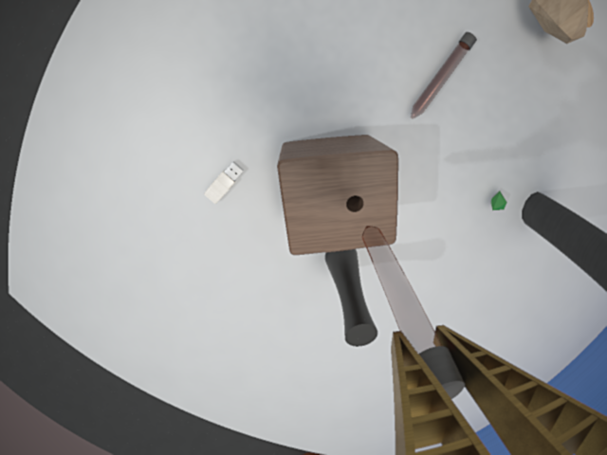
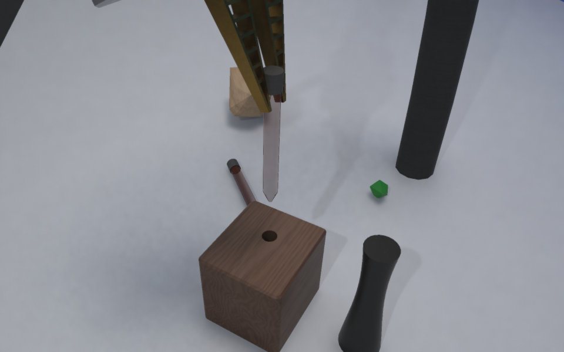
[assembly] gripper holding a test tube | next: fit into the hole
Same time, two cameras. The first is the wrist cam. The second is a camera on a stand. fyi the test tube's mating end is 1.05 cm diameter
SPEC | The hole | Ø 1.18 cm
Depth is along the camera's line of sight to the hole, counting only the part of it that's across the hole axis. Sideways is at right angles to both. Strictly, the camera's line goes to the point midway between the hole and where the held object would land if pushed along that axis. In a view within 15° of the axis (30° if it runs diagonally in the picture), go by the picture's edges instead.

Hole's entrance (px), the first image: x=355, y=203
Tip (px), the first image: x=367, y=227
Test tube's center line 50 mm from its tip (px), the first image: x=395, y=284
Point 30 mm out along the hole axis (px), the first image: x=365, y=224
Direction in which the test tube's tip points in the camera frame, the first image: [-0.03, -0.44, 0.90]
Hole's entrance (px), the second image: x=269, y=236
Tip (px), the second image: x=270, y=200
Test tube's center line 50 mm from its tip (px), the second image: x=271, y=142
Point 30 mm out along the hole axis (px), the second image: x=270, y=206
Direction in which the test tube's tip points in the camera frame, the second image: [-0.03, 0.78, 0.62]
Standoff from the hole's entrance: 34.9 mm
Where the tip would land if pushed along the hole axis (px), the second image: x=269, y=235
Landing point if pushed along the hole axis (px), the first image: x=355, y=203
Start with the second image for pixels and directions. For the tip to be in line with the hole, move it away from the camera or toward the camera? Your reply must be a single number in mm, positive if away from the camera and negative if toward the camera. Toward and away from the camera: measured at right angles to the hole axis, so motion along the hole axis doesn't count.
-0.4
